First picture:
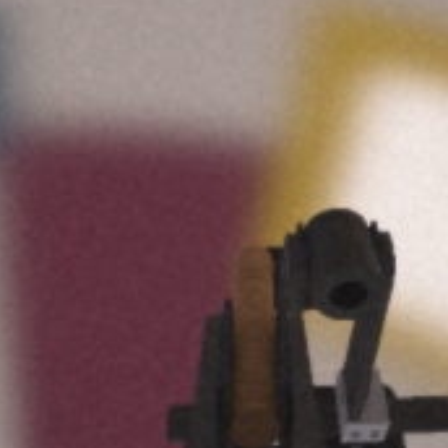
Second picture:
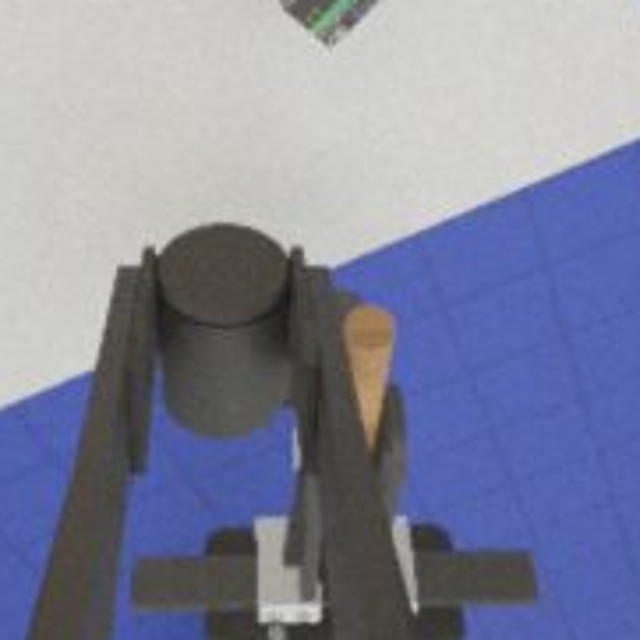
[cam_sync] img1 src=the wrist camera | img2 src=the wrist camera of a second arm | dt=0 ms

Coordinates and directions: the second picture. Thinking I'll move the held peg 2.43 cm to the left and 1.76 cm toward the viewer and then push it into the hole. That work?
Not yet. Tilt the held peg's back end 13.9 degrees toward the viewer, pivoting on its tip. Then make that move, and push it straight in.
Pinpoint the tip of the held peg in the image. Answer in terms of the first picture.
(254, 260)
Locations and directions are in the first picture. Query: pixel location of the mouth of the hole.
(349, 295)
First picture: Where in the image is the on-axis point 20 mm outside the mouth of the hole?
(361, 350)
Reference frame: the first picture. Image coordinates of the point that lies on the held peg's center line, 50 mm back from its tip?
(254, 378)
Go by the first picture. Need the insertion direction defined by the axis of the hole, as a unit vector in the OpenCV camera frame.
[-0.05, -0.58, 0.81]
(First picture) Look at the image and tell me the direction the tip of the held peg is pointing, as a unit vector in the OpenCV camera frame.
[-0.01, -0.37, 0.93]
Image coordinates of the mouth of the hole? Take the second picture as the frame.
(223, 388)
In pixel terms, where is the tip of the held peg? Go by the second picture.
(370, 327)
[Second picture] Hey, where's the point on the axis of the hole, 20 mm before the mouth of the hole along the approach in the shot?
(223, 462)
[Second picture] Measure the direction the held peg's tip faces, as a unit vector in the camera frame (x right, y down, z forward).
[-0.04, -0.66, -0.75]
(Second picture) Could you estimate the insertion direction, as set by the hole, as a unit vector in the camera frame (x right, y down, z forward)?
[0.00, -0.82, -0.57]
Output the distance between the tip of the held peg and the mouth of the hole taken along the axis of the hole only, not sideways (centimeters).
0.12 cm
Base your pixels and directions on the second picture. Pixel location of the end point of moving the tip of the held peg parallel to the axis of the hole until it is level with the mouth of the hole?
(370, 322)
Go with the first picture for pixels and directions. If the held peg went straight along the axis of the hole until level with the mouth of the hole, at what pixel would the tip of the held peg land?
(254, 257)
